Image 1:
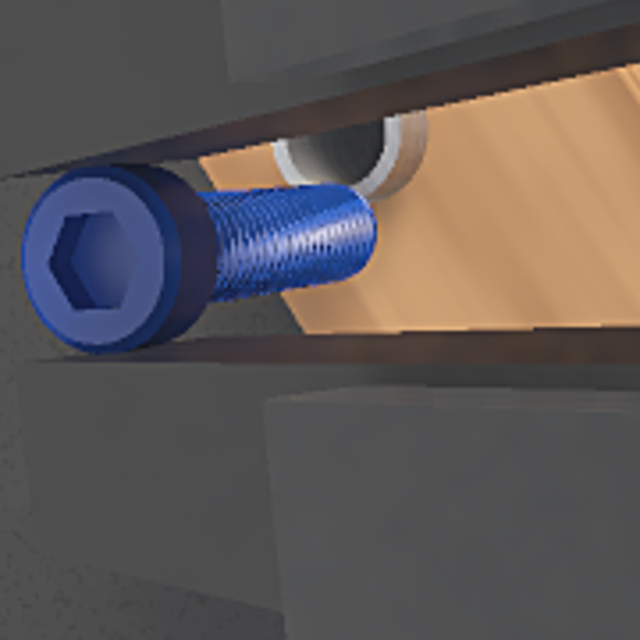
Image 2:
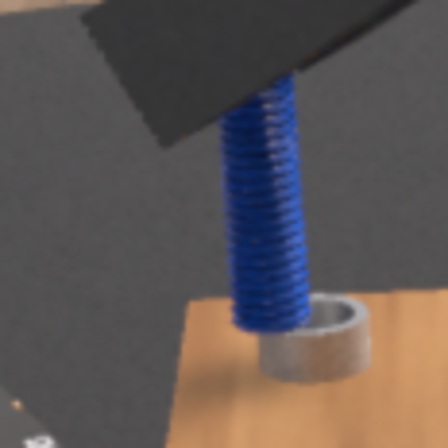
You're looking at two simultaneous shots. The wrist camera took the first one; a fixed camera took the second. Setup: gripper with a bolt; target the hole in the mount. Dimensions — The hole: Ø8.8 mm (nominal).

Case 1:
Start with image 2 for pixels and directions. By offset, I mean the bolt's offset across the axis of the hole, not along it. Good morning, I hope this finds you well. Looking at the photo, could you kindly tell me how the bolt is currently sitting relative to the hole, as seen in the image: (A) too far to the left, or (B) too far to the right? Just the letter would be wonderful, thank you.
A

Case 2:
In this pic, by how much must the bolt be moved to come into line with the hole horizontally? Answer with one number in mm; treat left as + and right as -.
-4 mm

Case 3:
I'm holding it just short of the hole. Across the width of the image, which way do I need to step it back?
To the right.

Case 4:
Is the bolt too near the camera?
Yes
